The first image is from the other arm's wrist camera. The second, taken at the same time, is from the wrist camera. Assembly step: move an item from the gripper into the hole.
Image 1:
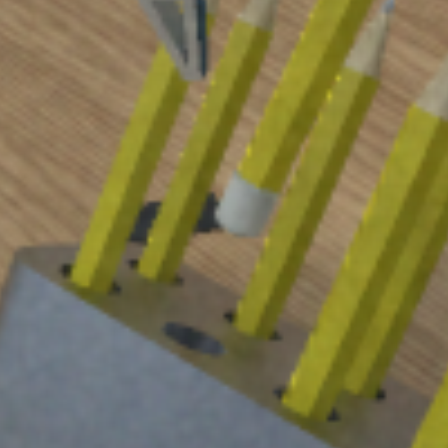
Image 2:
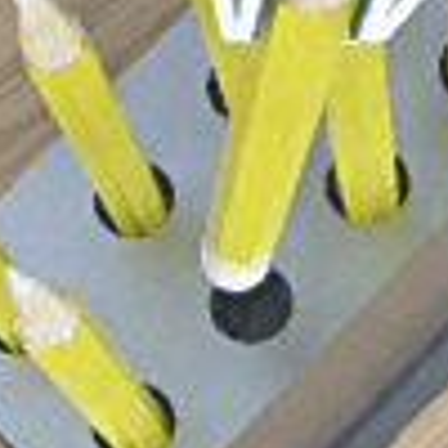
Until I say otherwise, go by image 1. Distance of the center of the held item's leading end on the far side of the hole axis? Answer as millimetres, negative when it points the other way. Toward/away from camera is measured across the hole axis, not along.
-1
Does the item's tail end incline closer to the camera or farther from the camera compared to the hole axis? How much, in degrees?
12 degrees closer
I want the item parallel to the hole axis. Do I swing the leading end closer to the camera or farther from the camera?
closer
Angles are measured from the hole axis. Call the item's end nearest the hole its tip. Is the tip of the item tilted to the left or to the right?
The tip is tilted to the left.
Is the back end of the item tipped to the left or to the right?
right
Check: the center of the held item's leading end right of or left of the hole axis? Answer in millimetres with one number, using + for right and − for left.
-1
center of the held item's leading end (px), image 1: [236, 226]
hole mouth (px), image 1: [194, 339]
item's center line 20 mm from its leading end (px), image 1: [276, 144]
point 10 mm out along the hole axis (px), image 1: [211, 297]
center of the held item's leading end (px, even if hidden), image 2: [234, 259]
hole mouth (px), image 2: [251, 303]
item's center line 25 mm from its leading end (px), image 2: [248, 207]
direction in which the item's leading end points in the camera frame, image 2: [0.00, 0.27, 0.96]
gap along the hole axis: 26 mm
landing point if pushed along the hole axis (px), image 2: [253, 308]
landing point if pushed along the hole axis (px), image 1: [190, 338]
